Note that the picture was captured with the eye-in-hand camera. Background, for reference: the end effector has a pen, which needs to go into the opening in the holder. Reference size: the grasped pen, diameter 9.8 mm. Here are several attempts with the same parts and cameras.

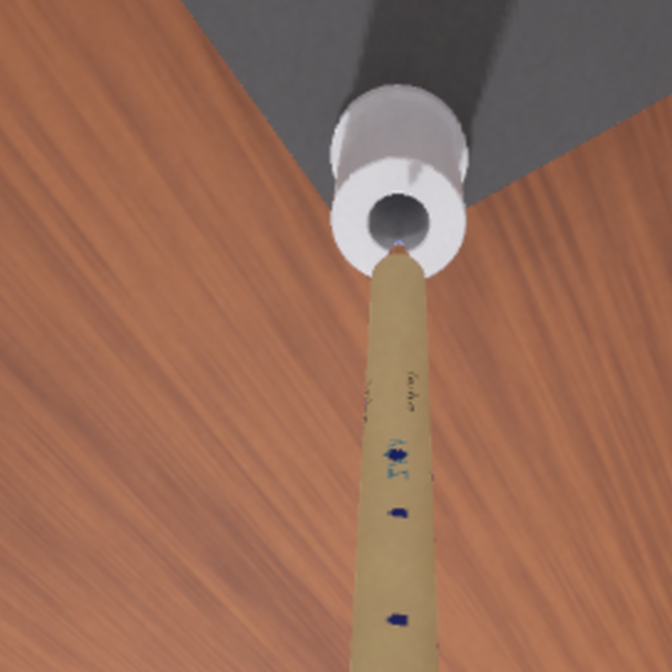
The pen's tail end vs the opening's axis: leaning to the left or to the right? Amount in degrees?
0.0 degrees
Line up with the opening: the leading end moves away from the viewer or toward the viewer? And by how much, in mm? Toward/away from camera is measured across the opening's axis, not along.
0.0 mm
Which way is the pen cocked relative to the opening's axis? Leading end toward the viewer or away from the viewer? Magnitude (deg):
0.0 degrees
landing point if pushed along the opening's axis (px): (398, 223)

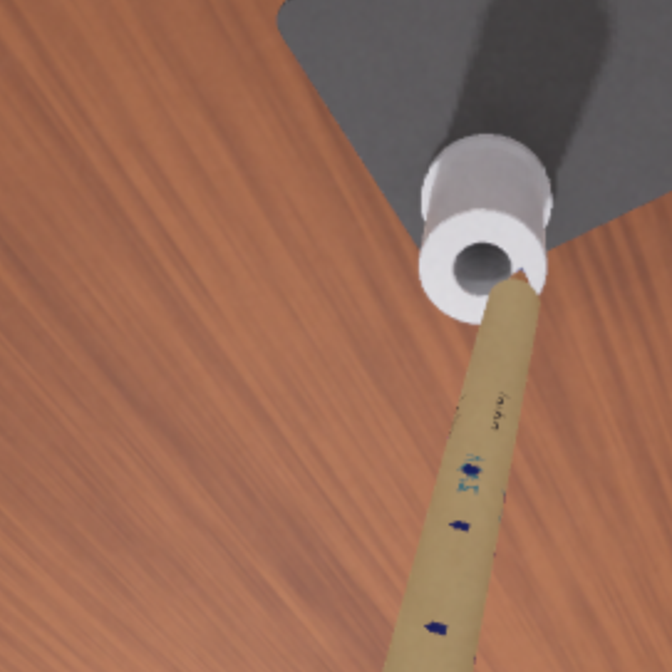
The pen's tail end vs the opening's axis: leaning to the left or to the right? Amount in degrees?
left, 6.5 degrees
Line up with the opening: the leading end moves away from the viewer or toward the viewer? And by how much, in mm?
away, 6.4 mm
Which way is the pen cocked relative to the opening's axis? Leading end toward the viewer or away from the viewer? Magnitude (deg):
away, 2.1 degrees
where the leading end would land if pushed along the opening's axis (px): (521, 242)

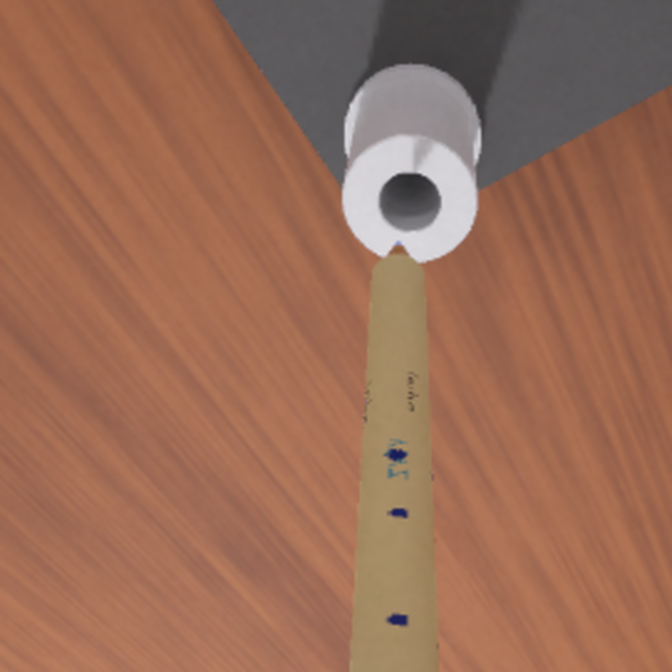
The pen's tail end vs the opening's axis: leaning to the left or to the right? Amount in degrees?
right, 1.3 degrees
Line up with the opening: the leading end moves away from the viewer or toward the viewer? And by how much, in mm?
toward, 3.7 mm
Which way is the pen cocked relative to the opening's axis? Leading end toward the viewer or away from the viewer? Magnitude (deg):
away, 0.4 degrees
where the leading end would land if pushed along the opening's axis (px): (400, 219)
